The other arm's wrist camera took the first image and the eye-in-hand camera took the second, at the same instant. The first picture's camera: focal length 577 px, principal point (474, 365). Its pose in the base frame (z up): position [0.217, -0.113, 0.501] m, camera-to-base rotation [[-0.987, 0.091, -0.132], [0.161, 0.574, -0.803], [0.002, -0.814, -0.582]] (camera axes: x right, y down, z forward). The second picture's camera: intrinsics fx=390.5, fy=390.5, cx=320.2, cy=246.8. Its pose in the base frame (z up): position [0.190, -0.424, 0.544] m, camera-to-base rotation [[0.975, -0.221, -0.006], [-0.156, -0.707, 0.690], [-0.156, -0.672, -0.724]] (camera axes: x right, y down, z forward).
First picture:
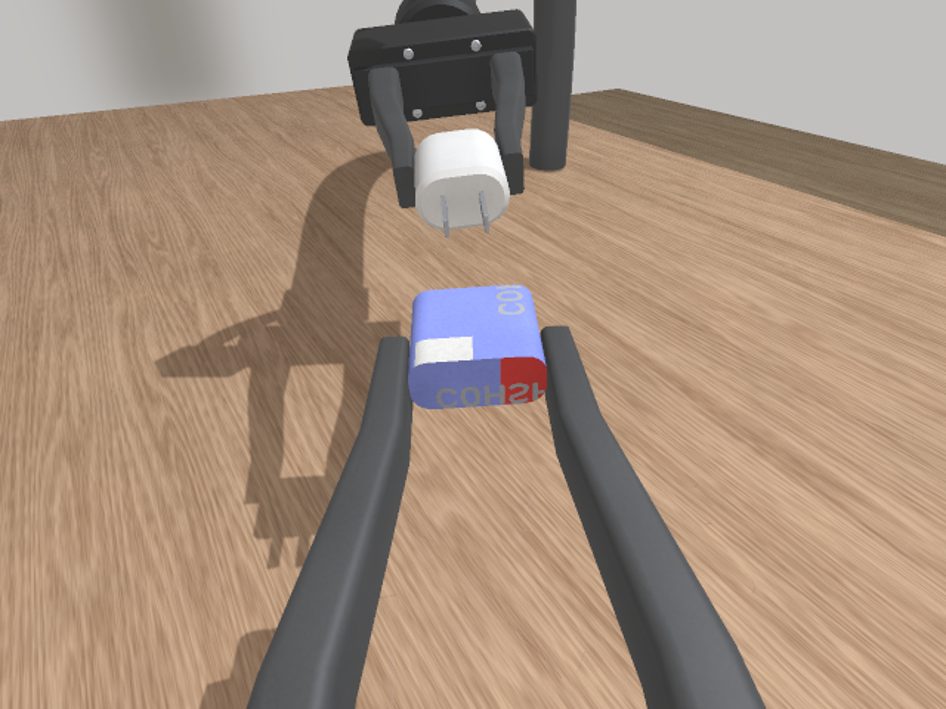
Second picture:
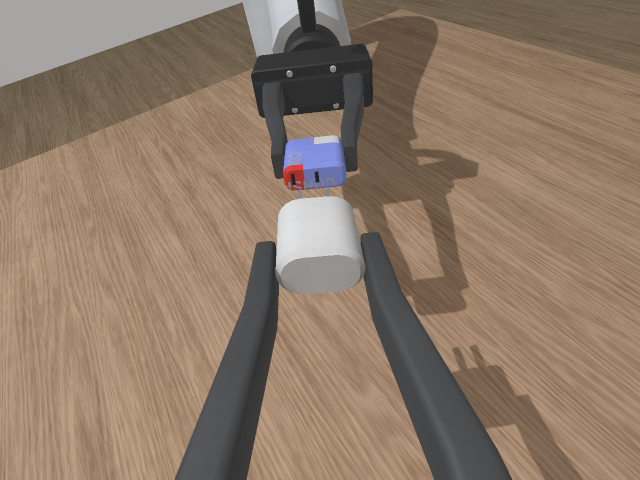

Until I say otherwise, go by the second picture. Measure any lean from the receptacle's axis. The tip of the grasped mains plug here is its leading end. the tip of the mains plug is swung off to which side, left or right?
left
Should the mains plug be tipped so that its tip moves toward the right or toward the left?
Its tip should move toward the right.
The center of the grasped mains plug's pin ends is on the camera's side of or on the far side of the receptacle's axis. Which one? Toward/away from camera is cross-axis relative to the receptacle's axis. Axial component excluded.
camera's side
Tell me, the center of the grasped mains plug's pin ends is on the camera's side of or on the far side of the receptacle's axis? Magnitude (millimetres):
9.1 mm to the camera's side
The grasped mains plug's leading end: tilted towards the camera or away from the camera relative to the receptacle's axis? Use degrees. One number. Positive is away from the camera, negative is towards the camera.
1
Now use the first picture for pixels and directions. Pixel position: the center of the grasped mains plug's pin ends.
(466, 226)
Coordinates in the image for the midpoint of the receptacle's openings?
(491, 303)
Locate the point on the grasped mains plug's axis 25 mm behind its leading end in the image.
(461, 190)
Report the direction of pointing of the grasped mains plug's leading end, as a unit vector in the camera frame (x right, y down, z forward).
[0.08, 0.67, -0.74]
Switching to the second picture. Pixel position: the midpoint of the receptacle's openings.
(305, 178)
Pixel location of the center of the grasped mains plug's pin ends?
(314, 195)
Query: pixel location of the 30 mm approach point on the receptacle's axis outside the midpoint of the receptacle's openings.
(304, 211)
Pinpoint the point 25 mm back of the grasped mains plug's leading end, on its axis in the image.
(316, 228)
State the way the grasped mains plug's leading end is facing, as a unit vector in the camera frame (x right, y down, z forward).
[-0.06, -0.64, 0.77]
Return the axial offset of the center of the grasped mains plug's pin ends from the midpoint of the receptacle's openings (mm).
30.2
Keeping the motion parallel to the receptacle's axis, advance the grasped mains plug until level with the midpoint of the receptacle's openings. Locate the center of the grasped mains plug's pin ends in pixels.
(313, 162)
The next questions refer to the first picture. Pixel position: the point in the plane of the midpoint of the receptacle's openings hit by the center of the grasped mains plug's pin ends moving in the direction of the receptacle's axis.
(469, 279)
